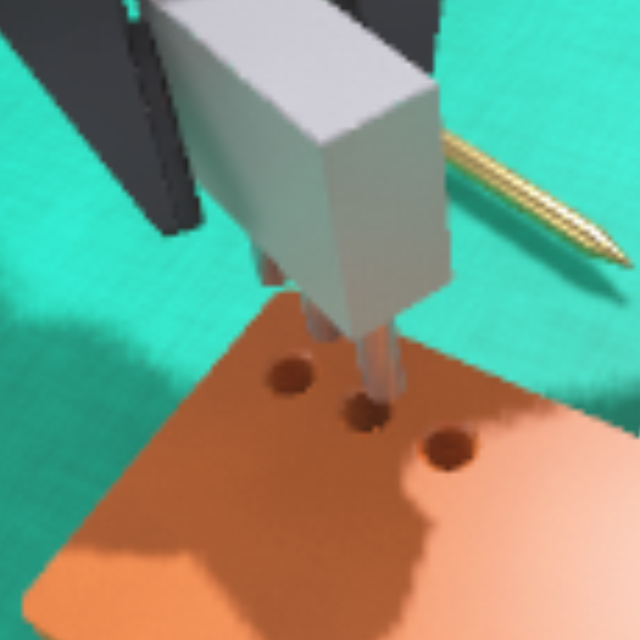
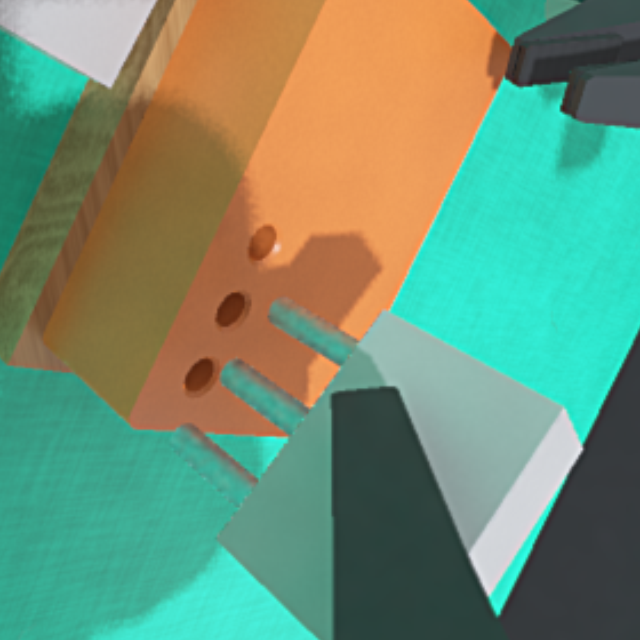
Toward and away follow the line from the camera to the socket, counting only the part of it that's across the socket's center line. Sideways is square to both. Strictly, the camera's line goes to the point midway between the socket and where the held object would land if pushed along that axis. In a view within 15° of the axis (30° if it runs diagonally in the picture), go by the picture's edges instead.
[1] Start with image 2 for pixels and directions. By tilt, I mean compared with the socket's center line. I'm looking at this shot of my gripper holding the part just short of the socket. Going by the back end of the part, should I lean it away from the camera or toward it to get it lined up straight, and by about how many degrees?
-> Away from the camera, 2°

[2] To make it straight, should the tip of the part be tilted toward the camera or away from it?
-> The tip should be tilted 2° toward the camera.

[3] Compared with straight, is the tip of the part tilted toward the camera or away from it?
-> The tip is tilted 2° away from the camera.

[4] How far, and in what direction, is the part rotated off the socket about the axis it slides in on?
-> 21 degrees clockwise

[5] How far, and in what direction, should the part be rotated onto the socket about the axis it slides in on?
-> 21 degrees counterclockwise

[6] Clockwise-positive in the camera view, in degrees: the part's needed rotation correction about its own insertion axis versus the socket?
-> -21°

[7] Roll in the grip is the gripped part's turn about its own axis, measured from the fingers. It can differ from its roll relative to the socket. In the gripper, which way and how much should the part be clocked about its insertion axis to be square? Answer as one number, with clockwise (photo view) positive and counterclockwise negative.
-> 22°

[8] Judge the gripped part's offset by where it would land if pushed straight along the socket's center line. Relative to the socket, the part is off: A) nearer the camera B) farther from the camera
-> A

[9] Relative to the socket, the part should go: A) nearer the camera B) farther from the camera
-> B

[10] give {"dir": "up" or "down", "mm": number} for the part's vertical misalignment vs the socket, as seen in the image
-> {"dir": "down", "mm": 8}
